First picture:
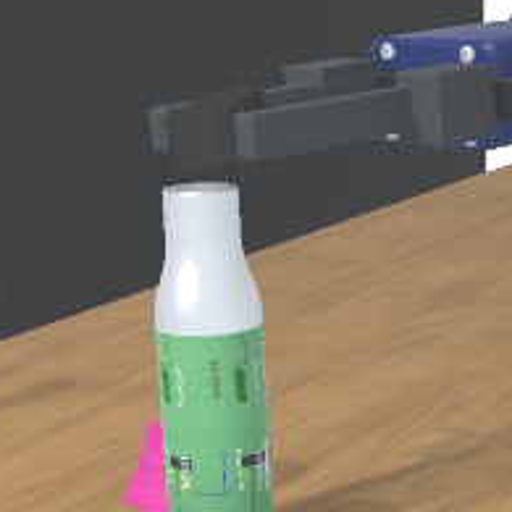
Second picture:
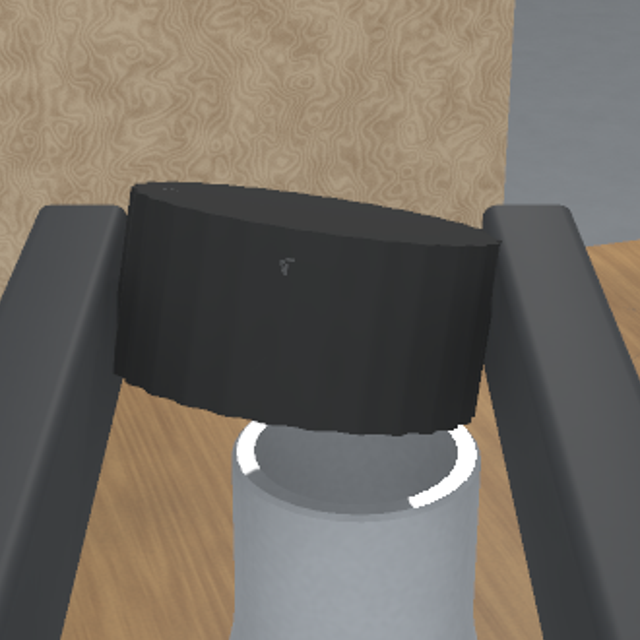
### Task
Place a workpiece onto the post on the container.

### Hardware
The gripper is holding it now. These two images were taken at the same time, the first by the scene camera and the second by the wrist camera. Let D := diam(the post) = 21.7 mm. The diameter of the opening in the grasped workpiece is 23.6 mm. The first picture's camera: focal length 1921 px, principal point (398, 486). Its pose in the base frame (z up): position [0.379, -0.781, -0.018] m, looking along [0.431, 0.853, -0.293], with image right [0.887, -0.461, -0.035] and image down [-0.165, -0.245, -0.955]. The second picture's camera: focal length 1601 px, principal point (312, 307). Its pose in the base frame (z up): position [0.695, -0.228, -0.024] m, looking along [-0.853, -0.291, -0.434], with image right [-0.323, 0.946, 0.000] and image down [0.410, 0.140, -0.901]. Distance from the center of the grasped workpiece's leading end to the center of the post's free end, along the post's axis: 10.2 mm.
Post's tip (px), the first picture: (199, 187)
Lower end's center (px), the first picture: (229, 150)
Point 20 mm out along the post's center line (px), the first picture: (195, 117)
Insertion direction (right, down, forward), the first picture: [0.04, 0.96, 0.29]
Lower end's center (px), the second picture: (292, 385)
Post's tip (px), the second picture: (356, 449)
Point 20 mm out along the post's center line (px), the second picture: (358, 237)
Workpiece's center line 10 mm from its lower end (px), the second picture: (310, 263)
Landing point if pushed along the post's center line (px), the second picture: (293, 493)
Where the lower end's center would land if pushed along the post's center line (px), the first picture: (231, 185)
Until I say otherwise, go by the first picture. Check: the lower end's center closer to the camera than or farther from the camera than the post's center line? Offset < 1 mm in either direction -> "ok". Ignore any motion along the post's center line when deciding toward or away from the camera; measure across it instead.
ok
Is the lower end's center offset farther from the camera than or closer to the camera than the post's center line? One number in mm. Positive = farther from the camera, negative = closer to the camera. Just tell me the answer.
0.6
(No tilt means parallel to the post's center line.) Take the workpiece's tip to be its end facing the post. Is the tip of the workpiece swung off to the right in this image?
Yes.
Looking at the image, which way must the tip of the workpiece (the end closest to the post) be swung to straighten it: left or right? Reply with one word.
left
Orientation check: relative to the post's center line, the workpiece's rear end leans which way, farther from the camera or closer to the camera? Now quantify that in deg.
Closer, 5 deg
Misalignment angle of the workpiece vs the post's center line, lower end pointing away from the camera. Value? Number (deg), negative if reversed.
5
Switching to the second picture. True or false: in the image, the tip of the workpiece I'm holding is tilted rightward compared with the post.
False
